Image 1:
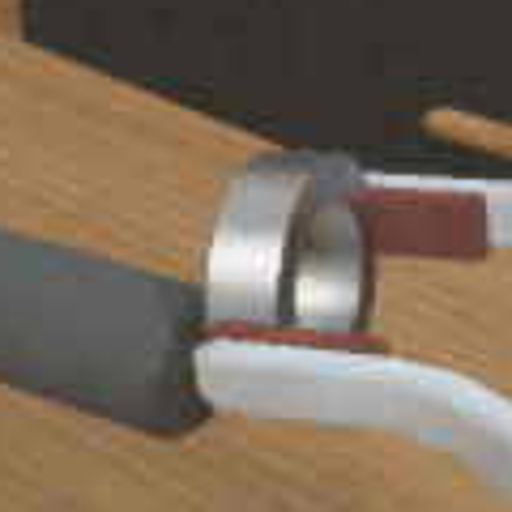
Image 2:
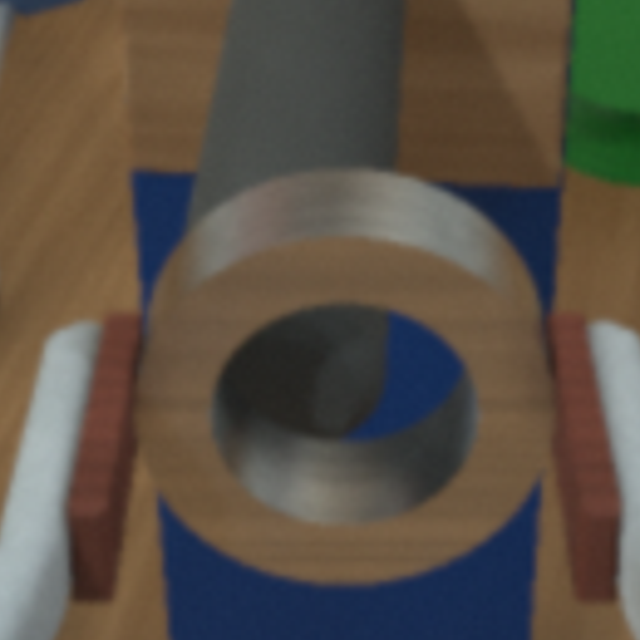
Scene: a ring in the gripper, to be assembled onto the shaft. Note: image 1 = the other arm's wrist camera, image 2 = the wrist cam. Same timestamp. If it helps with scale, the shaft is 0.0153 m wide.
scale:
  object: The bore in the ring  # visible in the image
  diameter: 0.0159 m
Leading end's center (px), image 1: (260, 279)
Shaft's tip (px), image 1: (211, 371)
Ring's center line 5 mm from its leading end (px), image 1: (308, 283)
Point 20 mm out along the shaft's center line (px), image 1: (404, 433)
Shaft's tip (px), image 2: (269, 397)
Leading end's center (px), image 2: (344, 338)
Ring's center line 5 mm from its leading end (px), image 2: (344, 392)
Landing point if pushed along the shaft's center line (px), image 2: (346, 309)
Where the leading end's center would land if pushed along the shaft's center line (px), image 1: (238, 272)
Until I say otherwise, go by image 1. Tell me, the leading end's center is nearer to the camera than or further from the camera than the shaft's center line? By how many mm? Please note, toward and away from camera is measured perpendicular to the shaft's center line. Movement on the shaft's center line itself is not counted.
0.9 mm nearer
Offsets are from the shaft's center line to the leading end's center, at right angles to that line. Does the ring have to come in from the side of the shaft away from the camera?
No
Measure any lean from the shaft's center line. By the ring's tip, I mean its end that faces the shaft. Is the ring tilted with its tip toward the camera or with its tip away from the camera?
It's tilted 3° with its tip away from the camera.
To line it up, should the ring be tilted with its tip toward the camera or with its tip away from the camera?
Tilt it 3° with its tip toward the camera.
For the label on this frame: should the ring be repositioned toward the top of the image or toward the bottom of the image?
Bottom
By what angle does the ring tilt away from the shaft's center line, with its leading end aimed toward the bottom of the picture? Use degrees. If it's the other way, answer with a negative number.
10
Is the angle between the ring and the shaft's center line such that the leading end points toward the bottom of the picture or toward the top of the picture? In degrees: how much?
10 degrees down
